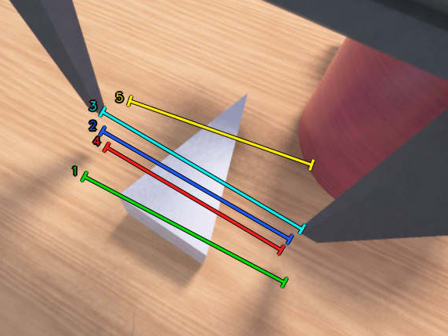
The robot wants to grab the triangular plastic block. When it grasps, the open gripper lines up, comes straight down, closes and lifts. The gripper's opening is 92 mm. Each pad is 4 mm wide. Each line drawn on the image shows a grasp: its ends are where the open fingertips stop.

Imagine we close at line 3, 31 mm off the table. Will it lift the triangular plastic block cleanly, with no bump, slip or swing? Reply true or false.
false
